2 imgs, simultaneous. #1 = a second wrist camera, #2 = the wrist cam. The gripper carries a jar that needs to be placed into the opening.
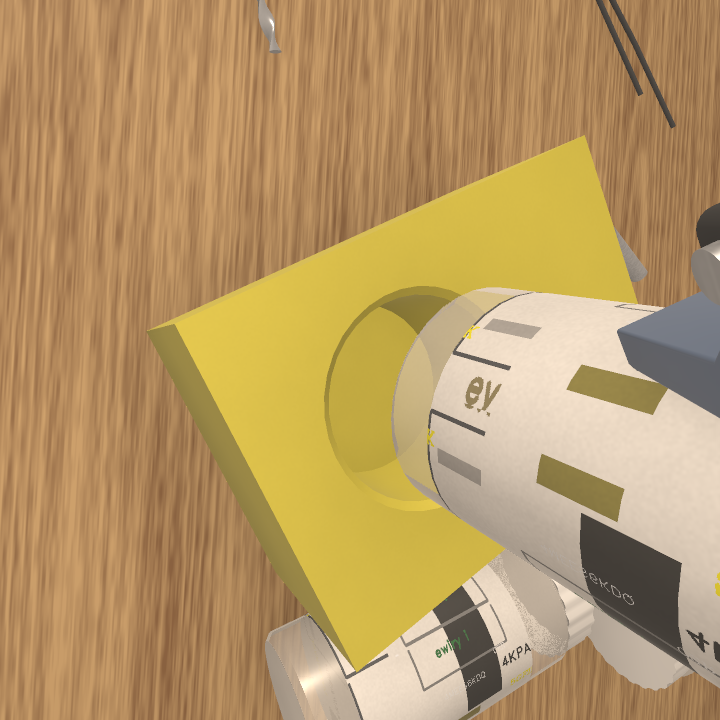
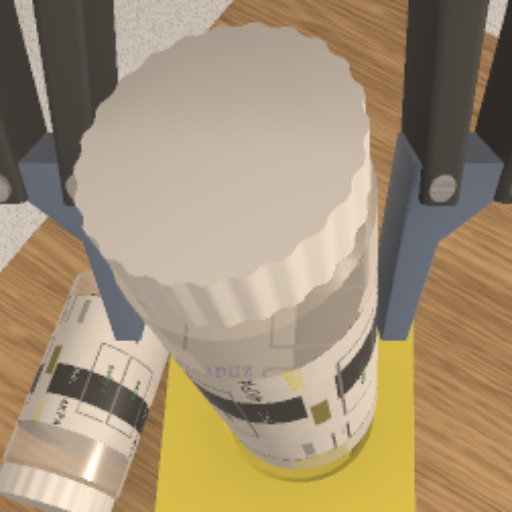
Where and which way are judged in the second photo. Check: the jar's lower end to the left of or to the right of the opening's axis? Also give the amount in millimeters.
0.8 mm right
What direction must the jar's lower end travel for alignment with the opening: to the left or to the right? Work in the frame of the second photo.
Left
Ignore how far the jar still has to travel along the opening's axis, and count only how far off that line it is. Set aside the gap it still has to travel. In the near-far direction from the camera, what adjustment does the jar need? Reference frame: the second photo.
Move it farther from the camera.
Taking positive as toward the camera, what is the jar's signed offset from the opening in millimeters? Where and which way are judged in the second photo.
+3.2 mm
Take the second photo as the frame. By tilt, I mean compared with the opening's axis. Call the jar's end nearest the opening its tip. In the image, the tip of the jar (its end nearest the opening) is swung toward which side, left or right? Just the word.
right
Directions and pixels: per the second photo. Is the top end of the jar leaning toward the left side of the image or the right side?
Left side
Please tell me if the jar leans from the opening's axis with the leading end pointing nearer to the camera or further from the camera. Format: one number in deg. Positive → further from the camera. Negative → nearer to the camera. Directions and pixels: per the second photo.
+2
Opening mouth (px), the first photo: (428, 398)
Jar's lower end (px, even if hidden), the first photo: (476, 396)
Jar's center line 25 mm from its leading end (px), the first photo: (567, 430)
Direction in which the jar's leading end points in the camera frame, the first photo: [-0.52, -0.20, 0.83]
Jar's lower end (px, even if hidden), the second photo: (301, 399)
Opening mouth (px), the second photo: (297, 407)
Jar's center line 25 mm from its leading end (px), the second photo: (290, 367)
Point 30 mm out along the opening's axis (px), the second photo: (304, 372)
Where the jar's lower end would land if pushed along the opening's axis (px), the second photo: (298, 416)
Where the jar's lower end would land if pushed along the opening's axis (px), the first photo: (437, 391)
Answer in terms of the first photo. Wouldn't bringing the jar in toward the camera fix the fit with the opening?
Yes
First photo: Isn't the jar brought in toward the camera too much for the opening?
No
